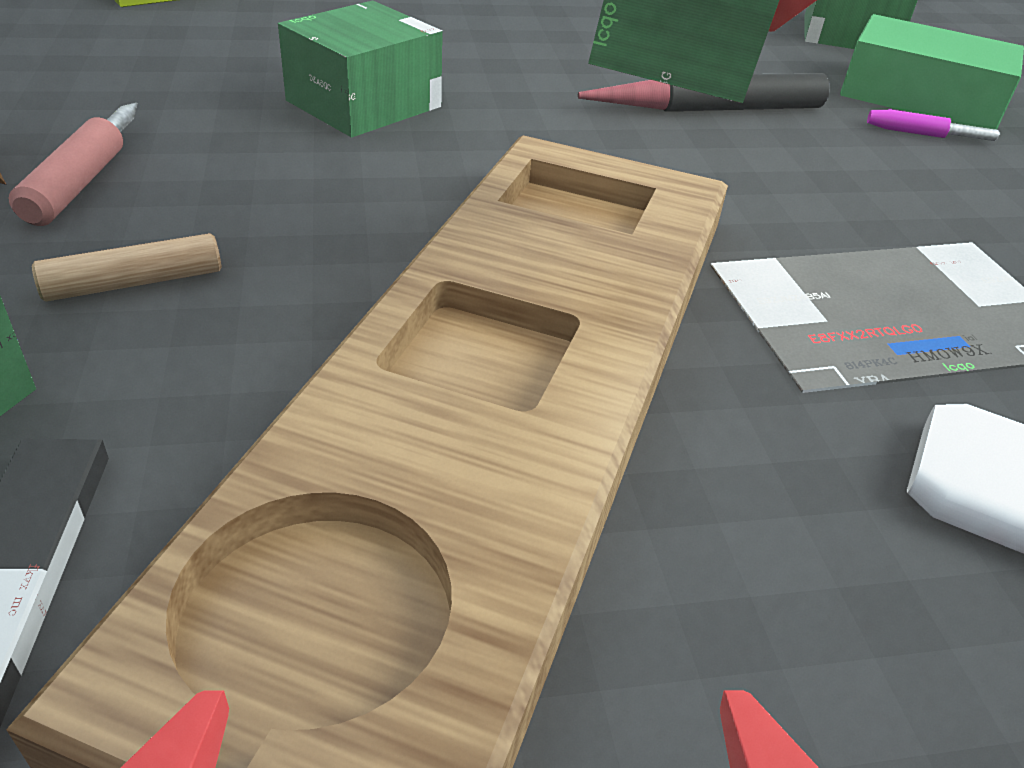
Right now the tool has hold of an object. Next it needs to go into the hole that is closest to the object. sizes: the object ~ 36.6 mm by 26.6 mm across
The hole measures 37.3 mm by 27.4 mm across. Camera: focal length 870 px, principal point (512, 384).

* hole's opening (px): (578, 194)
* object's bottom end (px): (666, 68)
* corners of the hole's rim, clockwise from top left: (531, 158), (656, 188), (632, 234), (497, 201)
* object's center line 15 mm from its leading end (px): (685, 4)
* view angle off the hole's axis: 62°
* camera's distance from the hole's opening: 24.5 cm
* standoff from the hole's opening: 38 mm
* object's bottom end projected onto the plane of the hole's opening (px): (640, 207)
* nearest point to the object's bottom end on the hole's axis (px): (597, 56)

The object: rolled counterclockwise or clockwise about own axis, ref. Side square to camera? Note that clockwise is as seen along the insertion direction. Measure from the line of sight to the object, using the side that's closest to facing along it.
counterclockwise

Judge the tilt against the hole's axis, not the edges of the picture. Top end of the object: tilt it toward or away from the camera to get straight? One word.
toward

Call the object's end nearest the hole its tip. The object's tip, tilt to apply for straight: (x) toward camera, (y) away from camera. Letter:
y

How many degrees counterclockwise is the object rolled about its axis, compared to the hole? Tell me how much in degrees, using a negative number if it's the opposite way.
+10

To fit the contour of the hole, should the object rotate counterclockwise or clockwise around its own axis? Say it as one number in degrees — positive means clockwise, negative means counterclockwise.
+10

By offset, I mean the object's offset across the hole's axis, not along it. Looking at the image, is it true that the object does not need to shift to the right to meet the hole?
Yes

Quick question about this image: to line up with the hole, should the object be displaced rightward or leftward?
It should be displaced leftward.

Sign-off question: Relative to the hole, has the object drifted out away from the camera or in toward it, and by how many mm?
In toward the camera, 2 mm

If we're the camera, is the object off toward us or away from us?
toward us
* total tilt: 9°
